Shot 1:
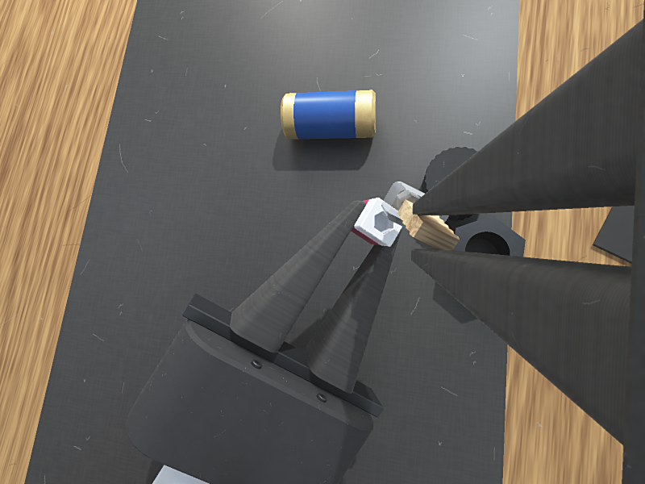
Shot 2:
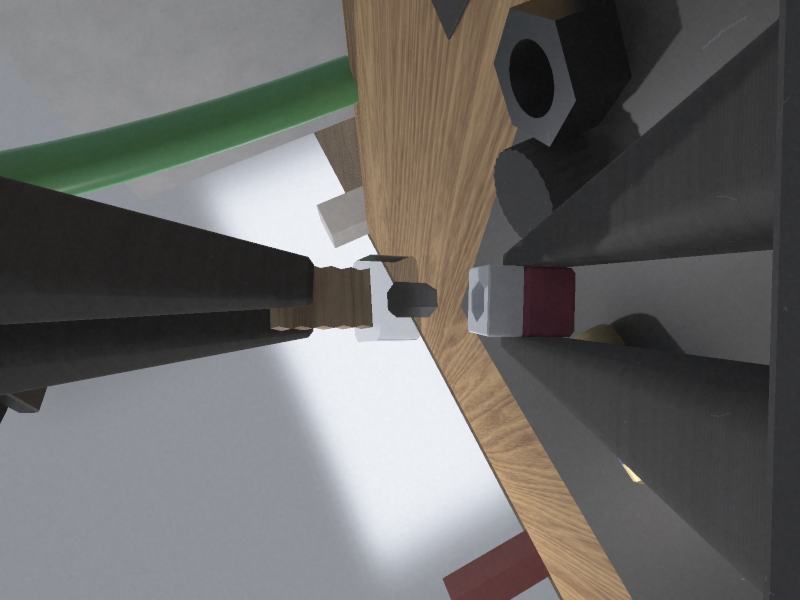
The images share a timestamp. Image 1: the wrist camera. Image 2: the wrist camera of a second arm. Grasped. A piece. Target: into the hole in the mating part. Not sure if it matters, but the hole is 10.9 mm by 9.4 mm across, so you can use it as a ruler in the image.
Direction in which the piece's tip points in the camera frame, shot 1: [-0.01, -0.38, 0.92]
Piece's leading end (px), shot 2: [428, 300]
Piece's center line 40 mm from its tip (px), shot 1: [432, 233]
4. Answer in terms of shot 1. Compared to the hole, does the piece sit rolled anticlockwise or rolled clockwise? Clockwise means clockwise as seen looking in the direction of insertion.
Anticlockwise
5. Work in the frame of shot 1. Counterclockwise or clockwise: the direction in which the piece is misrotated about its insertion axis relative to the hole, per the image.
counterclockwise
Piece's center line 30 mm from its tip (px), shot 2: [331, 298]
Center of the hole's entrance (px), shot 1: [384, 222]
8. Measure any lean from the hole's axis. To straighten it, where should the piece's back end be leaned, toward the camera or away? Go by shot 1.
It should be leaned away from the camera.
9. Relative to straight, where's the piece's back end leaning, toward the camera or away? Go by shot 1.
It's leaning toward the camera.
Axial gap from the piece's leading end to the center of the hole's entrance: 11 mm
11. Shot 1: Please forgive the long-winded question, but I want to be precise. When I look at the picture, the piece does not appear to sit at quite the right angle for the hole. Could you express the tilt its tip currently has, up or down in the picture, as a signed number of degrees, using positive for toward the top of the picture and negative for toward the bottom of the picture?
+19°
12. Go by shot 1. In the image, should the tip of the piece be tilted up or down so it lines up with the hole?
down
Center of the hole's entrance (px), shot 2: [477, 300]
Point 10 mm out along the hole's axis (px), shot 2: [440, 299]
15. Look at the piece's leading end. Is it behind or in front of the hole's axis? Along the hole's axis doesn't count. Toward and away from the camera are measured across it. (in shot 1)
Behind
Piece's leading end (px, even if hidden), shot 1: [406, 199]
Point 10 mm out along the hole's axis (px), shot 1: [393, 221]
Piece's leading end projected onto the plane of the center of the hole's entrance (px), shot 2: [464, 301]
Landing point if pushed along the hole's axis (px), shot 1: [395, 201]
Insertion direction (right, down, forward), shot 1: [-0.24, -0.04, 0.97]
